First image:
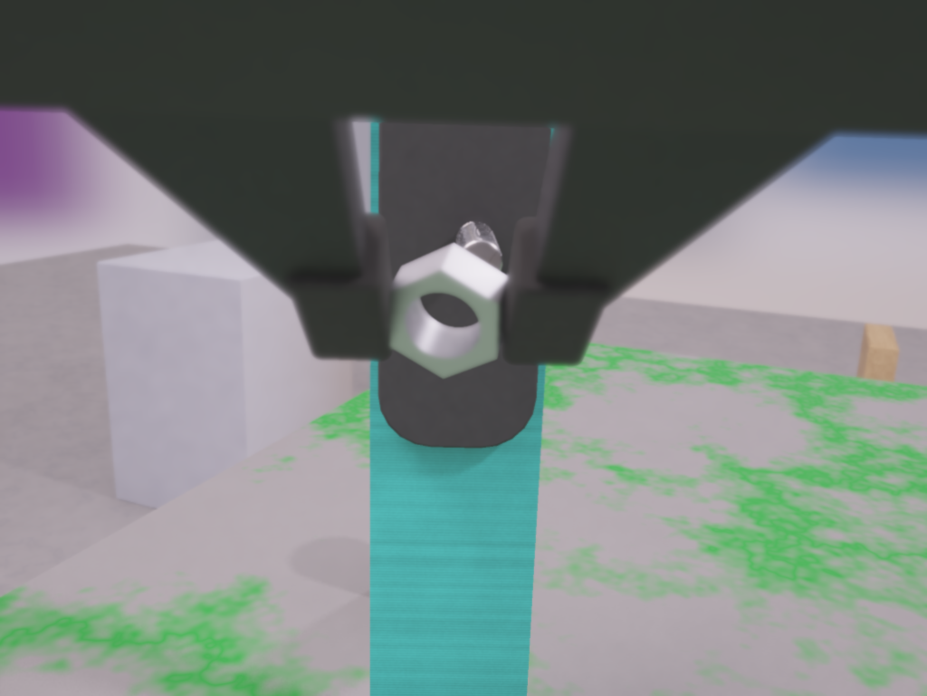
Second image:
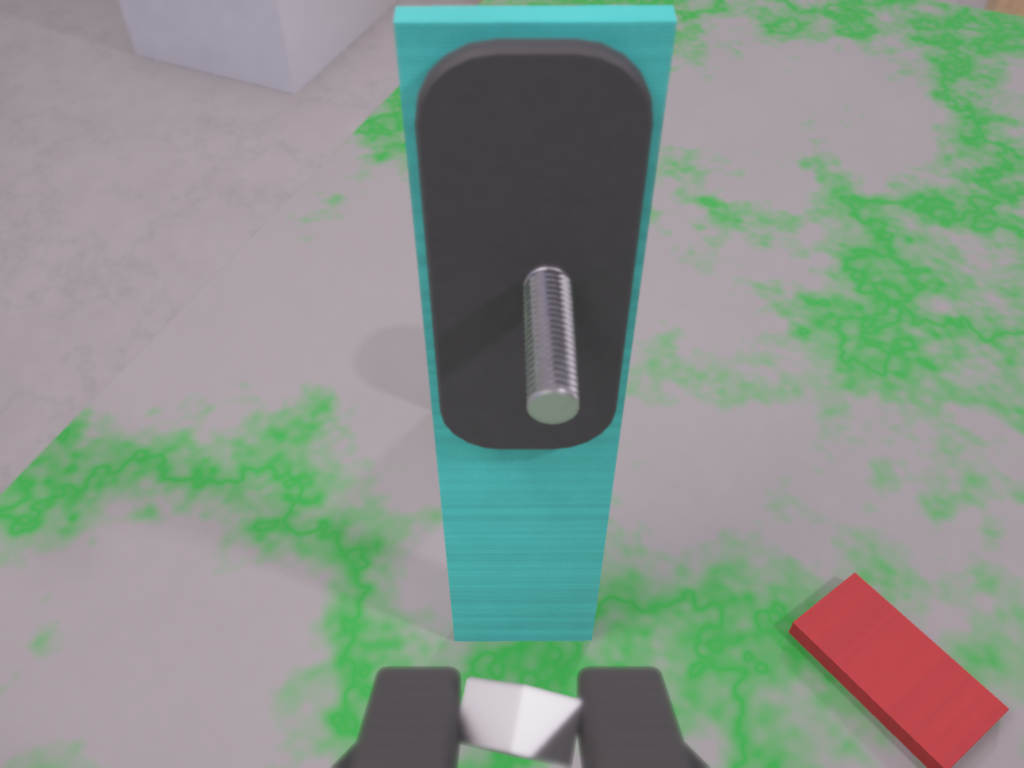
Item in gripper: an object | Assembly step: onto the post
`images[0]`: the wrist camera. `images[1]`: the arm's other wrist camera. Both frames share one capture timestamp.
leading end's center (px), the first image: [454, 297]
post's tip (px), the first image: [480, 262]
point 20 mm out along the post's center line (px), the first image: [485, 284]
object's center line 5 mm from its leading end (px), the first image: [445, 317]
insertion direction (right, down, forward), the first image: [-0.02, -0.26, 0.97]
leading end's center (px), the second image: [525, 691]
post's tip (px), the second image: [553, 408]
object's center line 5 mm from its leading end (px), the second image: [516, 737]
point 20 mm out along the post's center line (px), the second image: [558, 522]
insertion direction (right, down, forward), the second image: [-0.01, -0.74, 0.67]
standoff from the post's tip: 4.47 cm
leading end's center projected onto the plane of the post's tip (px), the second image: [520, 394]
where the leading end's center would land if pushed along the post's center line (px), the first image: [452, 244]

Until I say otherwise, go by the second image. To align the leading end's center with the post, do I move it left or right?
right

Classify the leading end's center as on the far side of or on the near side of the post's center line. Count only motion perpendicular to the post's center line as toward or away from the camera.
near side

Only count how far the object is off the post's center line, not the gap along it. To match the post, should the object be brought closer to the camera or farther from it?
Farther

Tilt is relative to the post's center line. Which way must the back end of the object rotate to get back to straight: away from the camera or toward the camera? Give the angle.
Toward the camera, 18°

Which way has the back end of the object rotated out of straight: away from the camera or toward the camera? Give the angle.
Away from the camera, 18°

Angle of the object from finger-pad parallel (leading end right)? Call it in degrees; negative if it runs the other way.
11

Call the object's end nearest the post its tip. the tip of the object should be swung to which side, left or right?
left

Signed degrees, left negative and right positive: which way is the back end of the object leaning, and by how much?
-12°

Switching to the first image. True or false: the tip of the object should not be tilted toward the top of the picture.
True

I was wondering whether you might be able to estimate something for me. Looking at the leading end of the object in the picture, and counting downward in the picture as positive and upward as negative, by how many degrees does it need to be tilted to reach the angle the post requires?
+18°

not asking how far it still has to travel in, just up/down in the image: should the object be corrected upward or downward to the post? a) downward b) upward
a

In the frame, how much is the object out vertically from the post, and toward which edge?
3.2 mm, toward the top edge

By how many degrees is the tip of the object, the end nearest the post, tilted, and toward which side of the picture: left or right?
12° to the right

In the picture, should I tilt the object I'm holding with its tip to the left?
Yes
